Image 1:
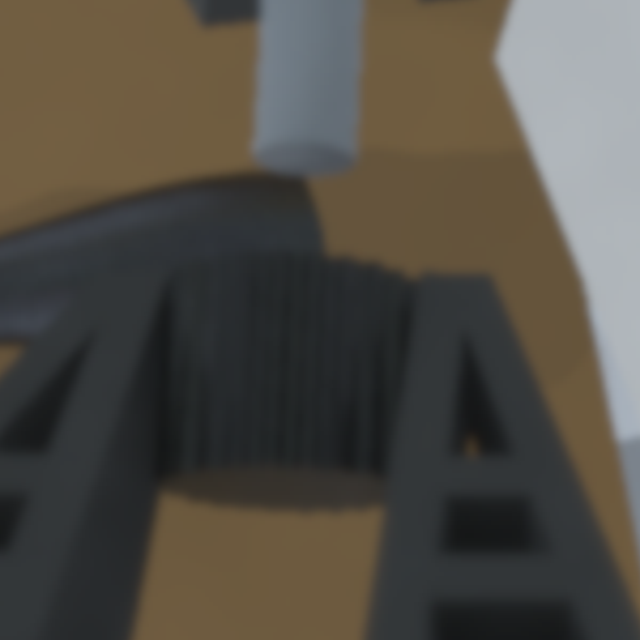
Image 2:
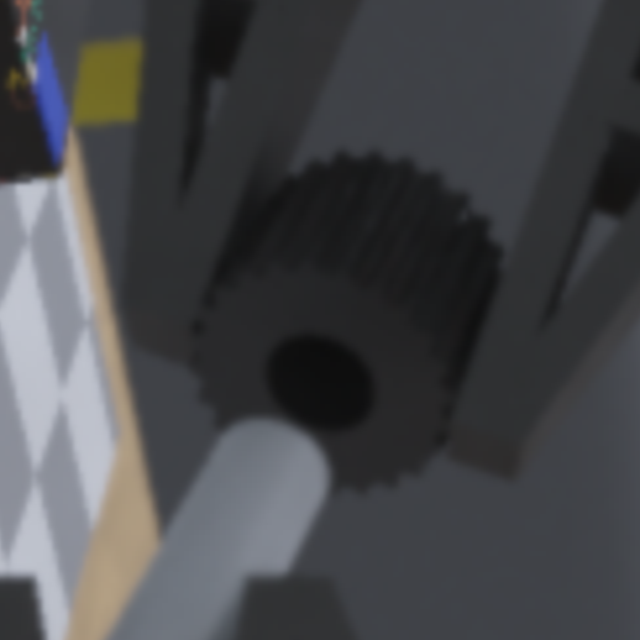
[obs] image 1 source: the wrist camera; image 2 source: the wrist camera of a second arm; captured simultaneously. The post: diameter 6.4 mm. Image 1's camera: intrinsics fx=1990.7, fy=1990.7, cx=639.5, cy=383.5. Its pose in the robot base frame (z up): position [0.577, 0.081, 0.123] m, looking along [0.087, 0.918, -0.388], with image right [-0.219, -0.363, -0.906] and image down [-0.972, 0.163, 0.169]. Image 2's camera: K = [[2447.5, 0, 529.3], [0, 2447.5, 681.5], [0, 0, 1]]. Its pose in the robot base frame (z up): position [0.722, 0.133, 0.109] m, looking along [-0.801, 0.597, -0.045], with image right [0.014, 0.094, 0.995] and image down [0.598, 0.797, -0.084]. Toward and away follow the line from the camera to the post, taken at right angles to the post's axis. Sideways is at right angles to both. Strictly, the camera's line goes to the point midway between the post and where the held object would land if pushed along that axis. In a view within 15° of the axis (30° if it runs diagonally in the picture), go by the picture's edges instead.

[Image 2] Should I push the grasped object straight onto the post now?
Yes. It's lined up and straight, so guide it straight on.
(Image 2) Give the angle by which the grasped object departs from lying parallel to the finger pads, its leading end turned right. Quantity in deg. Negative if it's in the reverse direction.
0.0
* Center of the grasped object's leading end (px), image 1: [298, 287]
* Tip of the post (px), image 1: [305, 159]
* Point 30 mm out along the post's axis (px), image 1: [282, 630]
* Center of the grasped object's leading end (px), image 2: [320, 383]
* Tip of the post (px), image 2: [272, 468]
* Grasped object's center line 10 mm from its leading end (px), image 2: [369, 292]
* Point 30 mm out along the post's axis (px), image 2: [421, 198]
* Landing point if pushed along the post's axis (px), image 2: [273, 468]
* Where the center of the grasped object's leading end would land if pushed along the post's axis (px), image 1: [304, 159]
